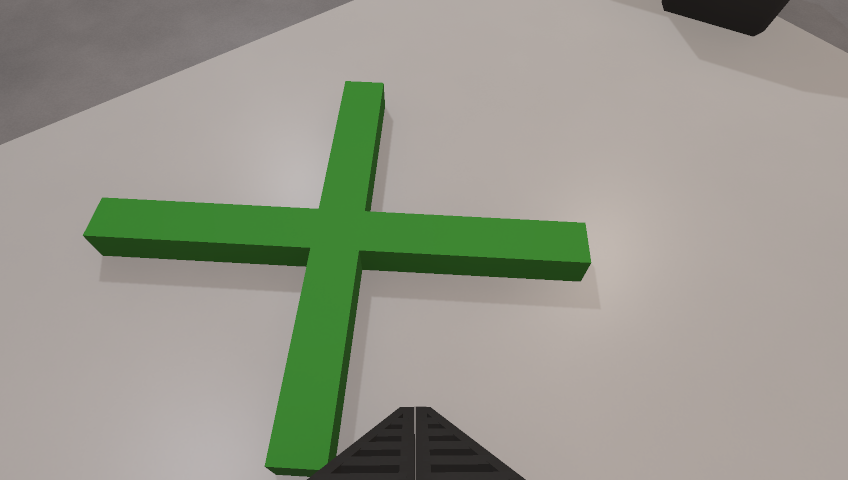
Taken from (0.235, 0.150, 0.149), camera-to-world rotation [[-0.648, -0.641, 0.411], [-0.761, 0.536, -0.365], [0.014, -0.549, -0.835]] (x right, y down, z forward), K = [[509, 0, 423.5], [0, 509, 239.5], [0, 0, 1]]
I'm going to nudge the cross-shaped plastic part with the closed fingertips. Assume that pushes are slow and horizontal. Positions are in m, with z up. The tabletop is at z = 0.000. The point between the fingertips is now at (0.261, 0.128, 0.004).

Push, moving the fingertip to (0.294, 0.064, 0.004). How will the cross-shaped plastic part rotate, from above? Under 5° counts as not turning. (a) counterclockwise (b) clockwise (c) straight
a

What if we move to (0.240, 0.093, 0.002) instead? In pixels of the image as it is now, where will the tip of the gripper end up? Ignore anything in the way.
(558, 403)

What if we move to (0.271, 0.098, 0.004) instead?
(469, 333)

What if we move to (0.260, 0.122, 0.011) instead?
(434, 406)
